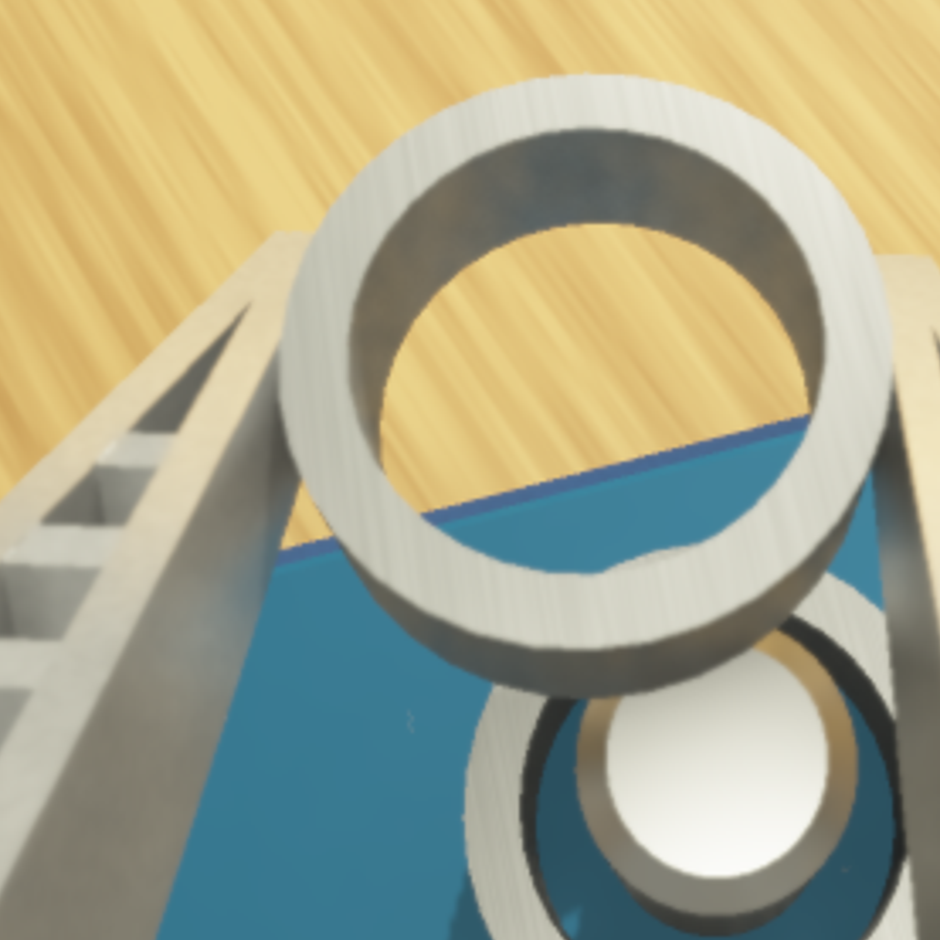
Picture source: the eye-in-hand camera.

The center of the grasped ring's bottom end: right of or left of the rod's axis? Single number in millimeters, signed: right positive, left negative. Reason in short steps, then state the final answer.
Leading end at (595, 415), rod at (716, 755)
Gap along the axis ≈ 0.9 mm
Pushed straight on, it lands at (596, 420)
Its miss has a component of 124.5 px left
Scale that way ≈ 15.77 px/mm
Offset = 124.5 / 15.77 = 7.9 mm
So: -7.9

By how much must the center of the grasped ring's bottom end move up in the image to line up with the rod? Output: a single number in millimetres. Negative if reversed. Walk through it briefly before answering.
Leading end at (595, 415), rod at (716, 755)
Gap along the axis ≈ 0.9 mm
Pushed straight on, it lands at (596, 420)
Its miss has a component of 334.4 px up in the image
Scale that way ≈ 15.99 px/mm
Offset = 334.4 / 15.99 = 20.9 mm
So: -20.9

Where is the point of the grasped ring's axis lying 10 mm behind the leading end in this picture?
(590, 359)

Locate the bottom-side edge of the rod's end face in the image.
(717, 875)

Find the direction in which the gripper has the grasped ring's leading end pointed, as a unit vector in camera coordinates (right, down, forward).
[-0.02, 0.51, 0.86]

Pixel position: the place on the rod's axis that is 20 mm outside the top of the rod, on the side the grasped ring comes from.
(718, 701)

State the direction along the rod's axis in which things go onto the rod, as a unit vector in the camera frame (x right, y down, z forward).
[0.00, 0.47, 0.88]

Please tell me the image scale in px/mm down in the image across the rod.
17.5

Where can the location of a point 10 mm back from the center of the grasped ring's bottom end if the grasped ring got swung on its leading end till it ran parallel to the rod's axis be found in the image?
(586, 365)
